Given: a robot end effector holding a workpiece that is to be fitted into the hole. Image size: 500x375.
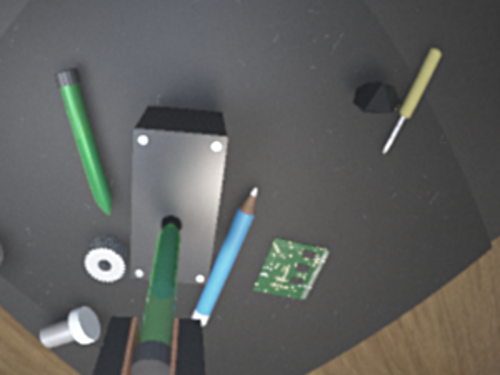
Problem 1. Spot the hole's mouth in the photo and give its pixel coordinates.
(171, 224)
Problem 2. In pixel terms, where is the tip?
(171, 225)
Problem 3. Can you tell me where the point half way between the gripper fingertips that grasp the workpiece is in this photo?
(156, 329)
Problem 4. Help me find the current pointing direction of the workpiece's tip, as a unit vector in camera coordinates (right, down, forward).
[0.00, -0.47, 0.88]
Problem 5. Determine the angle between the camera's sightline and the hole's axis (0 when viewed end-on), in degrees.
31
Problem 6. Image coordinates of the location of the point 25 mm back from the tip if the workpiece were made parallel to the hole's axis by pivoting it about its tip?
(168, 249)
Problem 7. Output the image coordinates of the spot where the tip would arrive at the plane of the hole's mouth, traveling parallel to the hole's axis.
(171, 224)
